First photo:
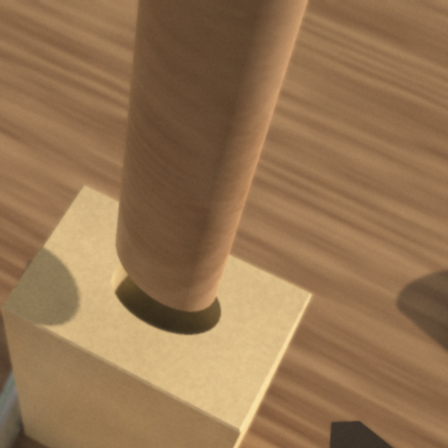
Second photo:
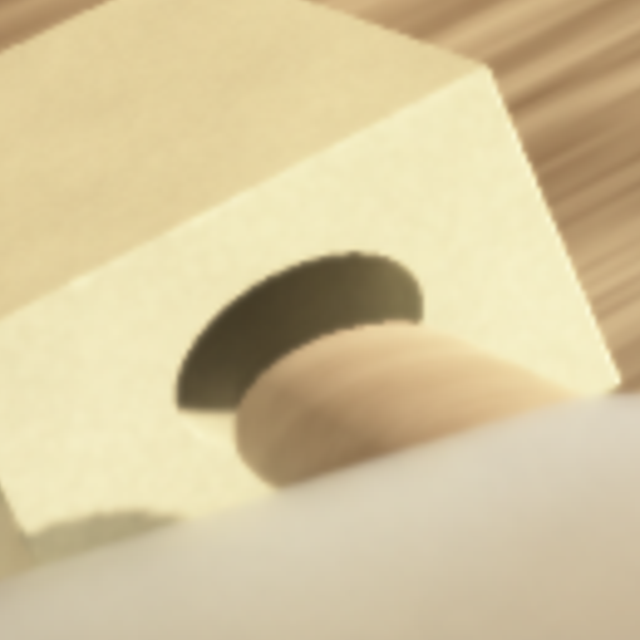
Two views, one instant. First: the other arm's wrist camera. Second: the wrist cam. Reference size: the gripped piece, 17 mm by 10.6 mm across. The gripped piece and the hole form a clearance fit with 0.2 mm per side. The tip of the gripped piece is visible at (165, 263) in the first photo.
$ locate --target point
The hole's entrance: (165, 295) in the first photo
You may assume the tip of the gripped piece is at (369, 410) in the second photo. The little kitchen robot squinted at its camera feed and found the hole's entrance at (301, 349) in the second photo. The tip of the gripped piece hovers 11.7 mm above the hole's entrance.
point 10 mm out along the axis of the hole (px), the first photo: (171, 264)
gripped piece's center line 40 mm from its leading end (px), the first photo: (203, 70)
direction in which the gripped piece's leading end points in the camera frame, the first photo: [0.00, 0.46, 0.89]
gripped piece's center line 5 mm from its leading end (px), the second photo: (398, 427)
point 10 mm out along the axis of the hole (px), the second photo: (357, 385)
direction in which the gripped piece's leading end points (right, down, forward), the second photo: [-0.53, -0.11, 0.84]
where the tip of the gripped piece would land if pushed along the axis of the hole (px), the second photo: (303, 367)
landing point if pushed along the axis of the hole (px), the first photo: (160, 300)

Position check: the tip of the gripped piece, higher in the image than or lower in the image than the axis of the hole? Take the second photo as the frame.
lower

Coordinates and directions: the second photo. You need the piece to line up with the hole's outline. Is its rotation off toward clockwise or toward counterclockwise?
It's off toward clockwise.

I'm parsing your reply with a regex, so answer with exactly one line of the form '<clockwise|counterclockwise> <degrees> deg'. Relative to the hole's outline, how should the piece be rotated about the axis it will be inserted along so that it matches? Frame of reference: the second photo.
counterclockwise 19 deg

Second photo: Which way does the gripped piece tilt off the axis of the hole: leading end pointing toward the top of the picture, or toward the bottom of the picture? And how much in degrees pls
down, 2°

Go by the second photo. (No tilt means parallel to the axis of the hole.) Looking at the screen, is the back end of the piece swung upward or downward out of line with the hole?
upward
